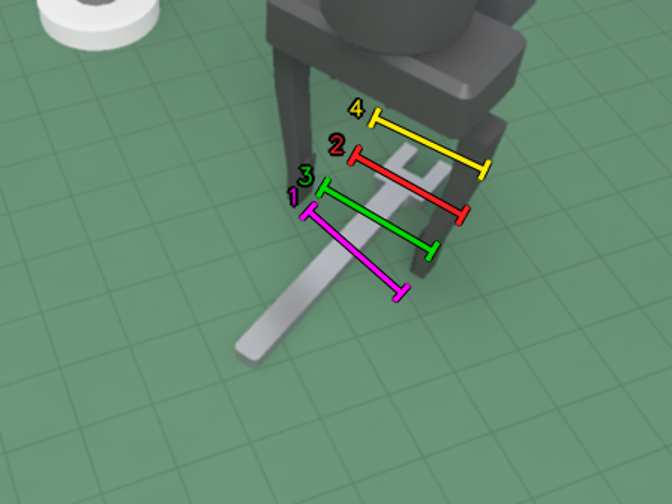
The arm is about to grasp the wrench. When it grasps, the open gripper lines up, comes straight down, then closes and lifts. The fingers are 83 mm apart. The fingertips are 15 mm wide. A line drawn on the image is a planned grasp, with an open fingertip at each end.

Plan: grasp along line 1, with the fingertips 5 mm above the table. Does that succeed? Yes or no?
Yes
